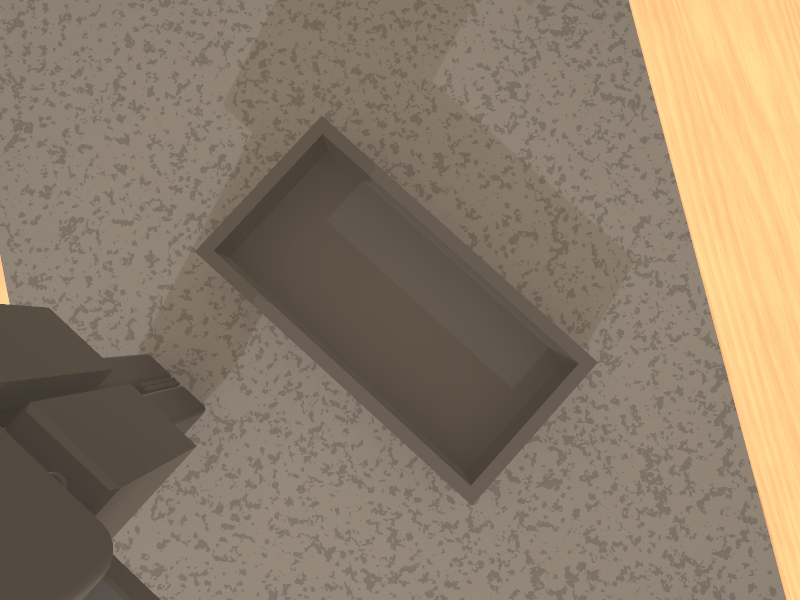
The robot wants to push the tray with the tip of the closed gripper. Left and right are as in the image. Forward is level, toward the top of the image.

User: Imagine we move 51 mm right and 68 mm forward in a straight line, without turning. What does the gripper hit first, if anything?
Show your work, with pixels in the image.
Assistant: Path of the gripper's tip: (155, 403) to (321, 188)
Height above the table: 7 mm to 7 mm
After 36 mm, a finger hits the tray at (272, 314).
Answer: The tray
